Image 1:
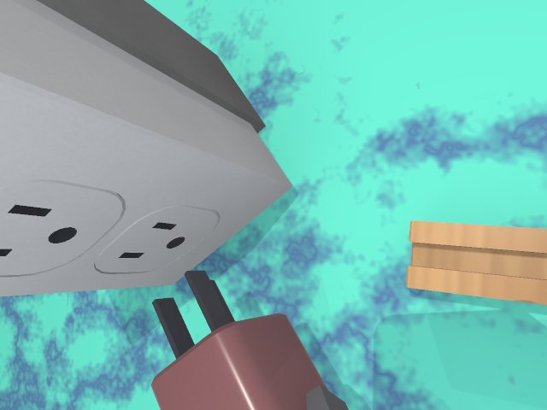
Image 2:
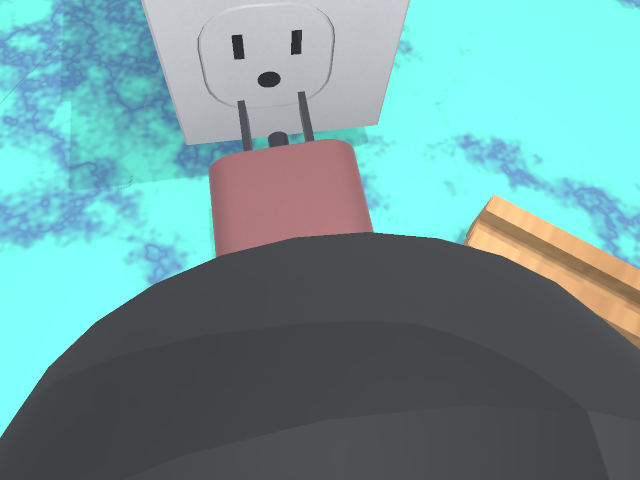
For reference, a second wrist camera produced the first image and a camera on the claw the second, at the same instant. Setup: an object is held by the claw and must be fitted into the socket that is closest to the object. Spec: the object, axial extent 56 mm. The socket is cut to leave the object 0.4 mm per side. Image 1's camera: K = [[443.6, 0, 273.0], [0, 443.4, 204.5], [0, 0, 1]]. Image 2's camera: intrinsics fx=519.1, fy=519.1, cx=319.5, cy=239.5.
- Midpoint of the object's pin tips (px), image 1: (191, 284)
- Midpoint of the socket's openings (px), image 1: (161, 241)
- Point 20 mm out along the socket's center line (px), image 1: (195, 307)
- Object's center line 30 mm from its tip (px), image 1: (244, 393)
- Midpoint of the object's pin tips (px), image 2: (274, 120)
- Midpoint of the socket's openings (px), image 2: (268, 61)
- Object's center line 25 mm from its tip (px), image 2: (290, 217)
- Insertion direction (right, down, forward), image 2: [-0.17, -0.91, 0.39]
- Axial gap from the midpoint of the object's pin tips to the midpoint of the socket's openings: 13 mm
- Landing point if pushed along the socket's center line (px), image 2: (267, 74)
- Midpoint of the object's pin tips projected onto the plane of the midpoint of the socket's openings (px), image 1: (170, 243)
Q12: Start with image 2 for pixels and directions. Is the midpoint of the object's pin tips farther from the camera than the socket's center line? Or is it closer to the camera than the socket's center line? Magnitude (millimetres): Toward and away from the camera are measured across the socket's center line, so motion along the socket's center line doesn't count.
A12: Farther, 4 mm
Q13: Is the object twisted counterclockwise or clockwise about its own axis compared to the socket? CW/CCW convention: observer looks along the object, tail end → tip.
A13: Counterclockwise
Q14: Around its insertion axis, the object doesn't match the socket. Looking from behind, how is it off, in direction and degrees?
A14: Counter-clockwise by 4°
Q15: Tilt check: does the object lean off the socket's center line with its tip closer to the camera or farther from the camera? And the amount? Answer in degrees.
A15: Farther, 3°
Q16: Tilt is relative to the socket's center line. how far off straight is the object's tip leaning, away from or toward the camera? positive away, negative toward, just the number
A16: +3°
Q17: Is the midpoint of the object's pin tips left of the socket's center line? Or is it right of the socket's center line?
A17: Left
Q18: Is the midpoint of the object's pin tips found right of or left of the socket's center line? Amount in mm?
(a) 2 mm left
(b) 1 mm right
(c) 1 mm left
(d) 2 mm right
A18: c
